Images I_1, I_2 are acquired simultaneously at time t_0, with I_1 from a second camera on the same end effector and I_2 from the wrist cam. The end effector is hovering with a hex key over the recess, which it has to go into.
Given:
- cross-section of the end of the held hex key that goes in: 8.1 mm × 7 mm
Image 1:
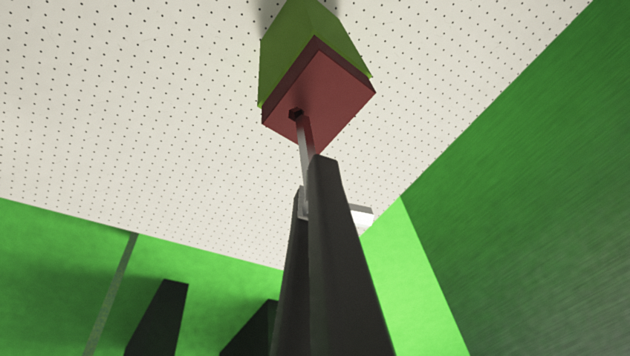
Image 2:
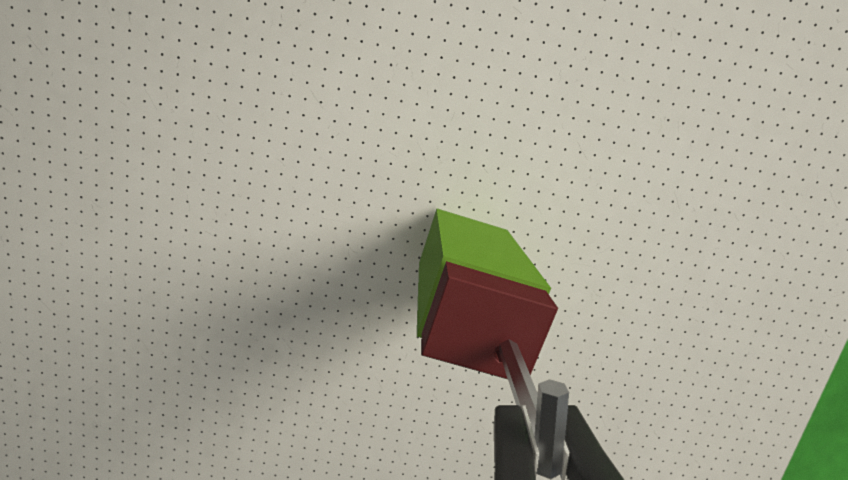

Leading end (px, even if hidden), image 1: (302, 120)
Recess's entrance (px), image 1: (296, 114)
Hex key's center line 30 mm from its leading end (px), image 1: (308, 156)
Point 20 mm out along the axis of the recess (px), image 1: (299, 136)
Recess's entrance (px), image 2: (502, 353)
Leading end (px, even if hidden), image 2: (507, 347)
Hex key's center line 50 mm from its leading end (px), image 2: (538, 429)
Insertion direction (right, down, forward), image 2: [0.00, -0.26, 0.97]
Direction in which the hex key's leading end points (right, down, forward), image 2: [0.00, -0.26, 0.97]
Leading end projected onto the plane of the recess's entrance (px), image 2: (507, 345)
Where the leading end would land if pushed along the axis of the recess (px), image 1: (302, 119)
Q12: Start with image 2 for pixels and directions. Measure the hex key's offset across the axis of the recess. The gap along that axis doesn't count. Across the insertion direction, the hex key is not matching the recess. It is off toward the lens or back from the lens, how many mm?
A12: Toward the lens, 3.1 mm.
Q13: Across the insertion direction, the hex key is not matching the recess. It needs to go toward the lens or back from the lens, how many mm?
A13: Back from the lens, 3.1 mm.
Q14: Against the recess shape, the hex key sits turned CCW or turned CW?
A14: CCW
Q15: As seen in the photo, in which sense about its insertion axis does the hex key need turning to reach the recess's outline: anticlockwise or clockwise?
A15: clockwise
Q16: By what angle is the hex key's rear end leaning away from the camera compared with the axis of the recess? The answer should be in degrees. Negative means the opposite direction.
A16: 0
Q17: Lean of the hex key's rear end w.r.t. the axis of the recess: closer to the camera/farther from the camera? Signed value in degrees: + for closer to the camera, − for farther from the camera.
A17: 0
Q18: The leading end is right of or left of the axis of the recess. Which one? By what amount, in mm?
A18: Right, 2.8 mm
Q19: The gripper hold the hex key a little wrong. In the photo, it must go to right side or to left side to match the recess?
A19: Left side
